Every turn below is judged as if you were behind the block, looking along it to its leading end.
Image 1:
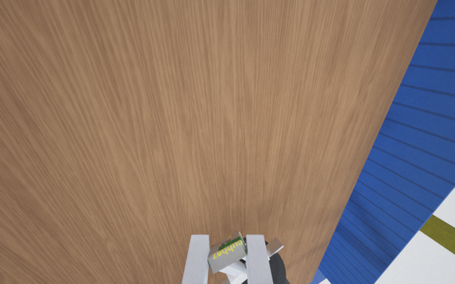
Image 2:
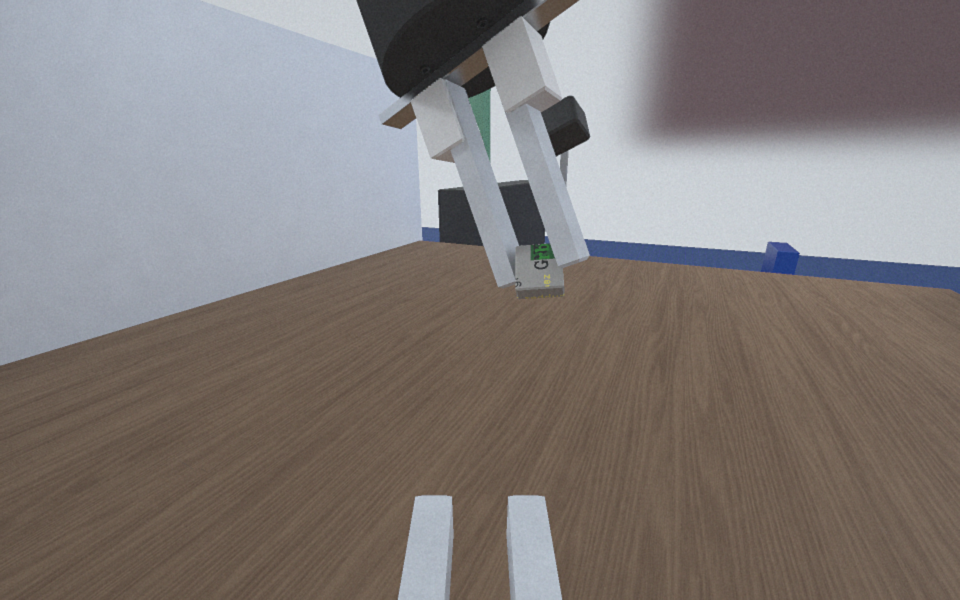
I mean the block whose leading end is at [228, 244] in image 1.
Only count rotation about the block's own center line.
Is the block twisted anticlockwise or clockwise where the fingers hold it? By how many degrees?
25.9° anticlockwise
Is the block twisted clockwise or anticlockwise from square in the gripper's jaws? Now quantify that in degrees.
25.9° anticlockwise
